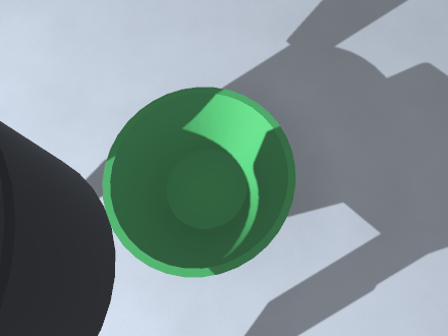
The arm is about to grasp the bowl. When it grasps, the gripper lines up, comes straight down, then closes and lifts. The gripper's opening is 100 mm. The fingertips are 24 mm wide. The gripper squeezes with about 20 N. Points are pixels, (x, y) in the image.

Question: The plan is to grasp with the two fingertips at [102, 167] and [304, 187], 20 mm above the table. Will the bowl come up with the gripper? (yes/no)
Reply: yes
